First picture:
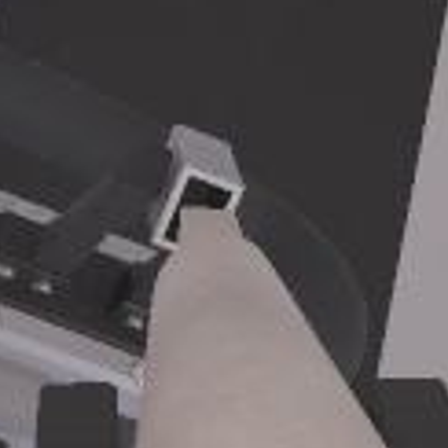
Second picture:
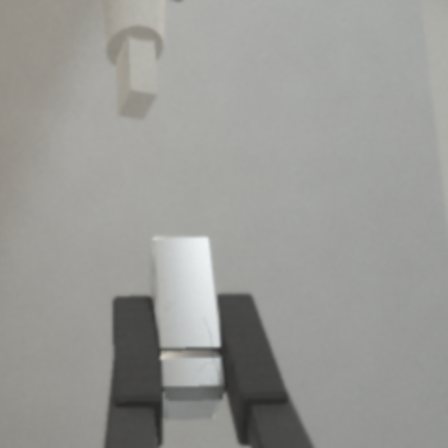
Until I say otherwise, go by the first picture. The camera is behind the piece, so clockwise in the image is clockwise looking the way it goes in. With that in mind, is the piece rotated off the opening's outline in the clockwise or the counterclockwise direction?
It's rotated off in the counterclockwise direction.

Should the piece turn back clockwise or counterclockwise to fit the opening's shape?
clockwise

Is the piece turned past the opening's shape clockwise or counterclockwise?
counterclockwise

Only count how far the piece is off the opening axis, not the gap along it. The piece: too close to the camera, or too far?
Too close
